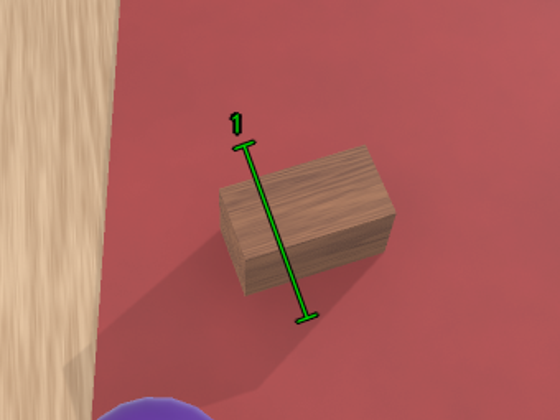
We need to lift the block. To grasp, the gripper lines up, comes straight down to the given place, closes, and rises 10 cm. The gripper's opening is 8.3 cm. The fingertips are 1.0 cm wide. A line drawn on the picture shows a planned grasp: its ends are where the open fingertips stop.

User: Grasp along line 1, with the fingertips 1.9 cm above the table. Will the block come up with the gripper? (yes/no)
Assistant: yes
